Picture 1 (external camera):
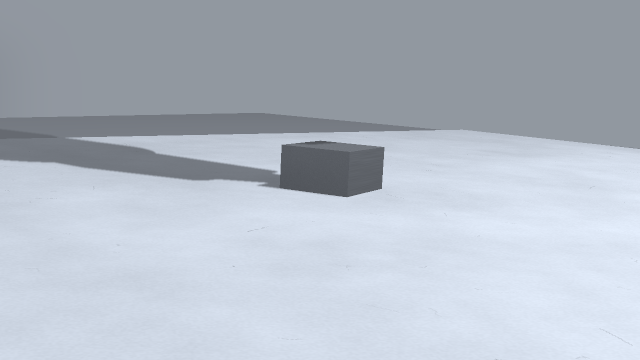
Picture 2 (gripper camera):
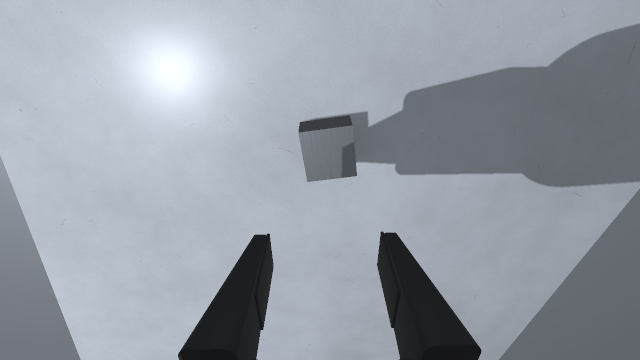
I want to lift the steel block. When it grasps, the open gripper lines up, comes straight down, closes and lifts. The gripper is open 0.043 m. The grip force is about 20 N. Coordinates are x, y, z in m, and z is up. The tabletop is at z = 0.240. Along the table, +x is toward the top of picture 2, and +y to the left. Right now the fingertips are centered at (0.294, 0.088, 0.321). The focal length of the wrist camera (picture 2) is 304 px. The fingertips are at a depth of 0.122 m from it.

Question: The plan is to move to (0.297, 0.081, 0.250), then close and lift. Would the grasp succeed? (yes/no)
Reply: yes

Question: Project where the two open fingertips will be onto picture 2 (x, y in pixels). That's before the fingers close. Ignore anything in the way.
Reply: (298, 163) and (370, 162)

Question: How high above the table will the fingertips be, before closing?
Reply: 0.010 m

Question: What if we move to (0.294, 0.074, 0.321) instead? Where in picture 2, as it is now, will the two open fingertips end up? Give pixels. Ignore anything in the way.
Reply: (308, 250) and (415, 248)

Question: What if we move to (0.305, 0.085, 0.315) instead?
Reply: (279, 220) and (387, 218)
